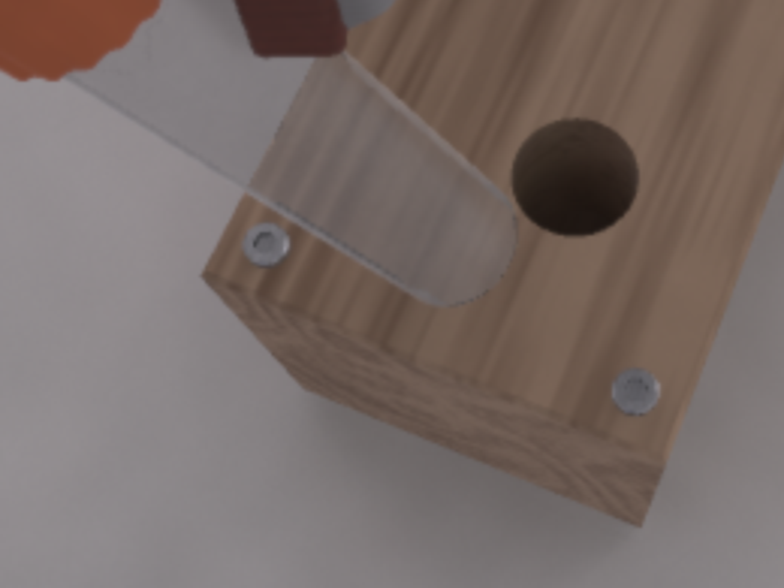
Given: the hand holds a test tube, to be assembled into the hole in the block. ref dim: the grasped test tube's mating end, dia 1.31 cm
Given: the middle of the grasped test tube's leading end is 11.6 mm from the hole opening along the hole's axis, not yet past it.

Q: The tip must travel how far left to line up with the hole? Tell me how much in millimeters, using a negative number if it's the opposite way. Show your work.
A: Tip at [459, 244], hole at [575, 176]
Gap along the axis ≈ 11.6 mm
Pushed straight in, it lands at [469, 281]
Its miss has a component of 117.7 px left
Scale that way ≈ 9.42 px/mm
Offset = 117.7 / 9.42 = 12.5 mm
Answer: -12.5

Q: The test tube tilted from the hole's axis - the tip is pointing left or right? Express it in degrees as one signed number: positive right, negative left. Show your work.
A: Tip at [459, 244]
30 mm back along its center line: [286, 115]
If it were straight, that would be at [422, 107]
The difference has a component of 139.4 px left
At about 13.53 px/mm, that's 139.4 / 13.53 = 10.3 mm
Its top leans asin(10.3 / 30) = 20° that way, so its tip points right
Answer: 20

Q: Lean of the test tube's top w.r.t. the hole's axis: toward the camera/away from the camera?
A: Away

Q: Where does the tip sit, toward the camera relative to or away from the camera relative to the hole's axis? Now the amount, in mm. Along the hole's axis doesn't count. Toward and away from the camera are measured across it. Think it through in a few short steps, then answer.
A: Tip at [459, 244], hole at [575, 176]
Gap along the axis ≈ 11.6 mm
Pushed straight in, it lands at [469, 281]
Its miss has a component of 91.6 px toward the camera
Scale that way ≈ 8.83 px/mm
Offset = 91.6 / 8.83 = 10.4 mm
Answer: Toward, 10.4 mm

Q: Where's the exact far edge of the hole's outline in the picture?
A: [567, 118]

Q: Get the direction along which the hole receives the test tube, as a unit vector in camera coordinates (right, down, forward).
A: [0.01, 0.32, 0.95]

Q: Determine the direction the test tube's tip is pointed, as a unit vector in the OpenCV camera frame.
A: [0.36, 0.31, 0.88]

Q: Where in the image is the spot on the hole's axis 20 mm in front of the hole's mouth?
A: [574, 93]

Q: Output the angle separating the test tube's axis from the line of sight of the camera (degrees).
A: 33 degrees
